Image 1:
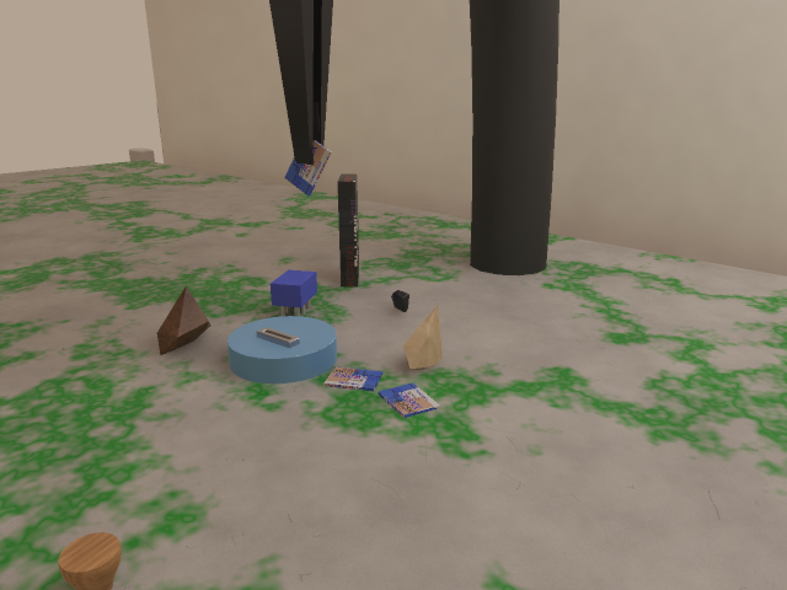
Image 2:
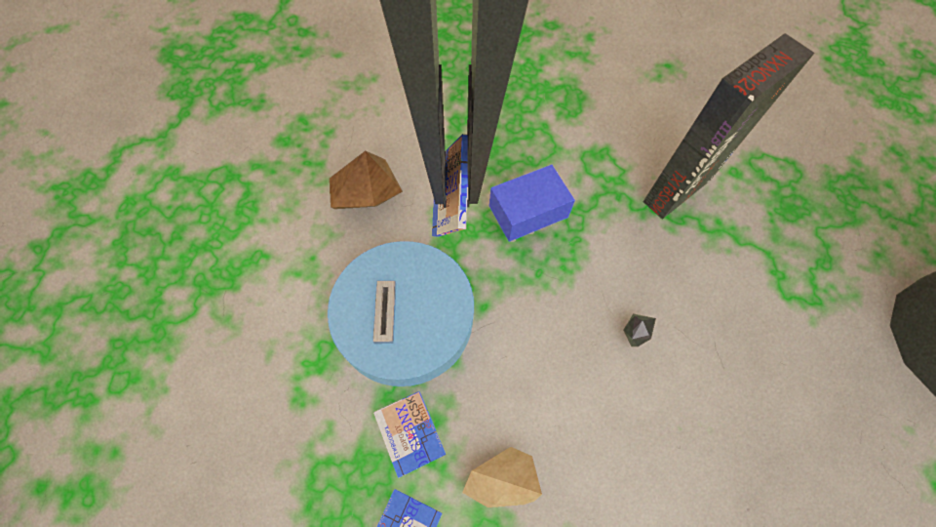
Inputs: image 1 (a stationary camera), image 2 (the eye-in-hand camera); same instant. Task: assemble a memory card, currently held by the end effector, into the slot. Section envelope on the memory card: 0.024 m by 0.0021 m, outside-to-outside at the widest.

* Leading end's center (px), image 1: (297,187)
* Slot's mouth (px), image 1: (277,334)
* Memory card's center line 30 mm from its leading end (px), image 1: (317,145)
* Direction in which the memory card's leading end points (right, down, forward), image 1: [-0.47, 0.82, 0.32]
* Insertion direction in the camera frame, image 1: [0.00, 0.94, 0.33]
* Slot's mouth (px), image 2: (384,309)
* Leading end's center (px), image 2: (436,198)
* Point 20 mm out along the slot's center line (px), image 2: (377,295)
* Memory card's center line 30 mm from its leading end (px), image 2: (462,182)
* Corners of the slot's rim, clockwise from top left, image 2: (383,286), (388,286), (385,334), (380,334)
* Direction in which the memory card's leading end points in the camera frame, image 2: [-0.28, 0.01, 0.96]
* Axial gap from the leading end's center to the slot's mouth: 92.7 mm
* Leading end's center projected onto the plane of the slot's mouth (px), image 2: (444,301)
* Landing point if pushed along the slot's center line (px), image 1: (304,319)

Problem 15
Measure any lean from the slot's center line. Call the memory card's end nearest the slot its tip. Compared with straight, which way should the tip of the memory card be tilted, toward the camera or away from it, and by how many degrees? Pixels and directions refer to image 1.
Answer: Toward the camera, 7°

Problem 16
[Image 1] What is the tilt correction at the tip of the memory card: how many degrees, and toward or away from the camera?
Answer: 7° toward the camera

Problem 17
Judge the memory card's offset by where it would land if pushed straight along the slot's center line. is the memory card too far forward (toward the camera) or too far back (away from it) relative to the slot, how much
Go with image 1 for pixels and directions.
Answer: too far back, 23.2 mm

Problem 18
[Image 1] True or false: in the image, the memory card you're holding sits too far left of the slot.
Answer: False

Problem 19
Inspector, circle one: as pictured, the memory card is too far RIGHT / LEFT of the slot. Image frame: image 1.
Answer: Right

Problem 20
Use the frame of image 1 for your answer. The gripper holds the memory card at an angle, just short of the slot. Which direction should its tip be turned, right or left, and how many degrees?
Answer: Right, 27 degrees

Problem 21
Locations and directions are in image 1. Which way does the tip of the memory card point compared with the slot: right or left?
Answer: Left
